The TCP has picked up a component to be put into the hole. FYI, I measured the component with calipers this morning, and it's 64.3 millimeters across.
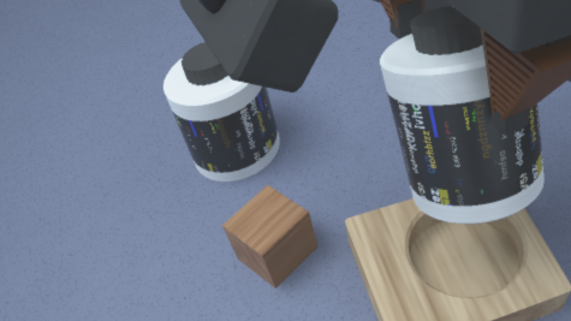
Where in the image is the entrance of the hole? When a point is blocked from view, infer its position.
[466, 244]
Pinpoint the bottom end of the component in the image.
[478, 186]
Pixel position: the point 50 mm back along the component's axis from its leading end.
[462, 92]
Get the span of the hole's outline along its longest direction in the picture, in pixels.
116 px
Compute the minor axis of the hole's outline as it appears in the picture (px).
95 px
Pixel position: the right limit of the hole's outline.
[524, 252]
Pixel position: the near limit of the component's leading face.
[469, 223]
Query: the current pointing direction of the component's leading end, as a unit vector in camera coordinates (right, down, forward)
[0.22, 0.75, 0.62]
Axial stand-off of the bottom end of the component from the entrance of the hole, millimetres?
49 mm
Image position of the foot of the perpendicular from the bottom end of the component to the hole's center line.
[474, 186]
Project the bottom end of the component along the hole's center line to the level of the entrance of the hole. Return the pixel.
[470, 244]
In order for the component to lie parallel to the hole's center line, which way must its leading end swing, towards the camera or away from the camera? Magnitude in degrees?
away, 15°
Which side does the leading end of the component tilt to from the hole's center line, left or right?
right
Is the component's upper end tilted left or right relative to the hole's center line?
left
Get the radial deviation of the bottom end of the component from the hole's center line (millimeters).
2 mm
